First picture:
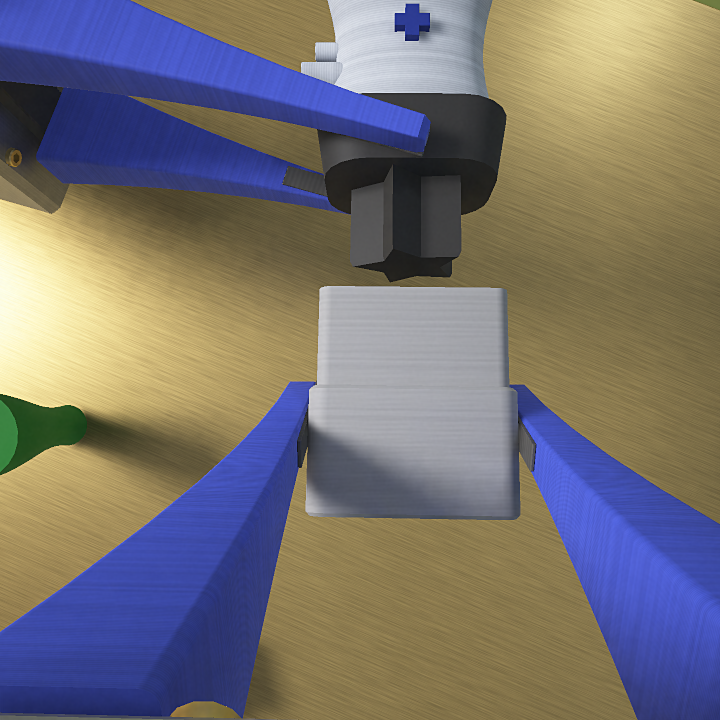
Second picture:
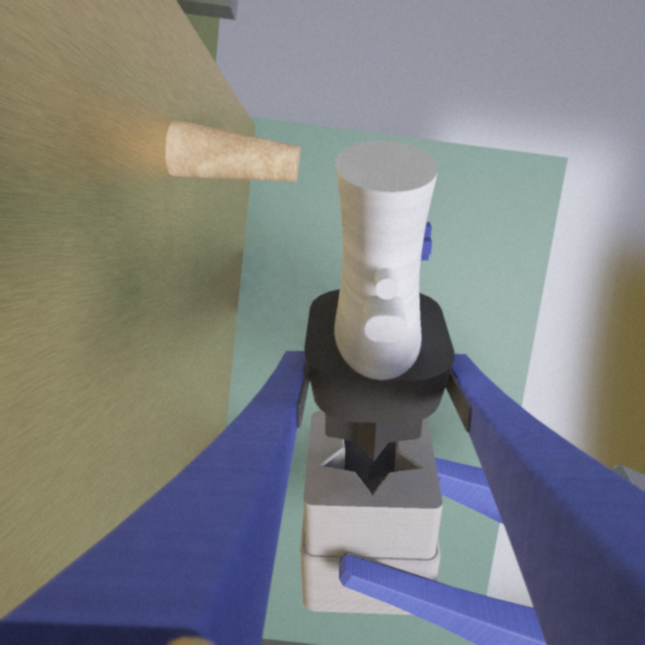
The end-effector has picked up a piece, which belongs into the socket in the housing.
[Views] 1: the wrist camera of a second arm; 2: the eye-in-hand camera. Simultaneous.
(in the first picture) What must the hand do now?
It's lined up and straight, so guide it straight in.
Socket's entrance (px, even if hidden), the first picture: (408, 309)
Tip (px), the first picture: (408, 267)
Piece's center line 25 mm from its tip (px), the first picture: (409, 167)
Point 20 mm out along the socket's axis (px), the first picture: (408, 227)
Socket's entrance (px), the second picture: (370, 454)
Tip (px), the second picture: (372, 427)
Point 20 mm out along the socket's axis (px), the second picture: (373, 400)
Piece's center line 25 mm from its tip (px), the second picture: (375, 354)
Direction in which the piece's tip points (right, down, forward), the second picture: [0.01, 0.86, 0.51]
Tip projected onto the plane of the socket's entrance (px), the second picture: (370, 454)
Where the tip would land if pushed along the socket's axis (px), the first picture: (408, 309)
